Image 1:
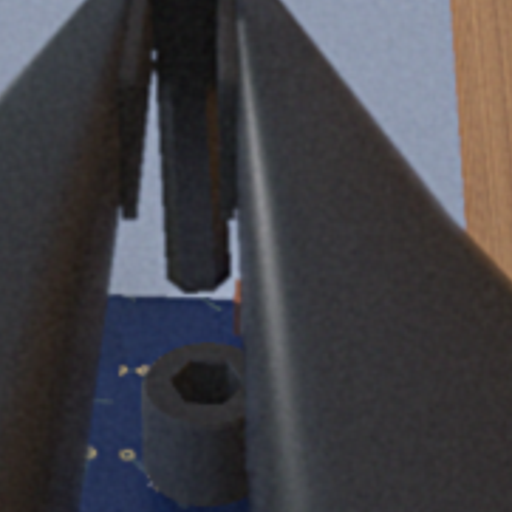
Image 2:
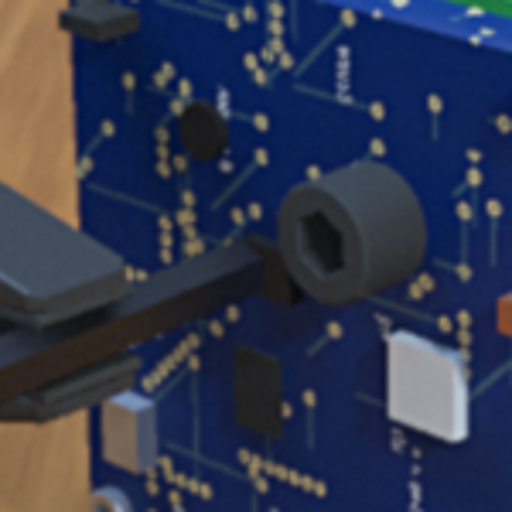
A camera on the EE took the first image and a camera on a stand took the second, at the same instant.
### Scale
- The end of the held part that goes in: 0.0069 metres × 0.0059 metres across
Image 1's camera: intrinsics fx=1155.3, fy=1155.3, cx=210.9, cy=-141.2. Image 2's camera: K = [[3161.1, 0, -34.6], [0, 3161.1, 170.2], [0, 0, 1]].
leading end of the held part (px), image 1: [199, 281]
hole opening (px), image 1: [207, 381]
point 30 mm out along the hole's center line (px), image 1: [203, 116]
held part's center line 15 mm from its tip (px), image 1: [192, 140]
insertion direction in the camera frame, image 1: [0.01, 0.98, 0.22]
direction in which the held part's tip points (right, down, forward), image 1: [0.05, 0.99, 0.09]
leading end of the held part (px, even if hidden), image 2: [243, 268]
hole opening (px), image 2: [320, 244]
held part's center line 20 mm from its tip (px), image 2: [120, 320]
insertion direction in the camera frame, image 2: [0.77, -0.26, 0.58]
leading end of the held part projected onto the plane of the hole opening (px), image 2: [320, 239]
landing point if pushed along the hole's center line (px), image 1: [200, 380]
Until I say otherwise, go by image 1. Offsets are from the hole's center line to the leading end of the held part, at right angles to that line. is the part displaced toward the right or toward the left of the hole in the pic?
toward the left
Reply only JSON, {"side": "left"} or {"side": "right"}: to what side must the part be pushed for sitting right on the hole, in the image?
{"side": "right"}
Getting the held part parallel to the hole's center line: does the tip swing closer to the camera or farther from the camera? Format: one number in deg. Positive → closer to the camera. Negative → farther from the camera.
-8
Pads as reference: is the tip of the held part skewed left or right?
right
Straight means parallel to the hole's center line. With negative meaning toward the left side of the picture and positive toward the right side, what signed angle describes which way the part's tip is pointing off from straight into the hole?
+2°
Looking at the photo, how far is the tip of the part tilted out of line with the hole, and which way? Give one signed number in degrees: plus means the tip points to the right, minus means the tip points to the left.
2°
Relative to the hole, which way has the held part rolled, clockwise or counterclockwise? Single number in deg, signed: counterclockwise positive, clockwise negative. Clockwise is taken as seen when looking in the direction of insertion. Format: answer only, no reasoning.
4
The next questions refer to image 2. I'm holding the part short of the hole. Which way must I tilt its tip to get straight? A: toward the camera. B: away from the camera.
A
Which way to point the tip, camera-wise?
Toward the camera.
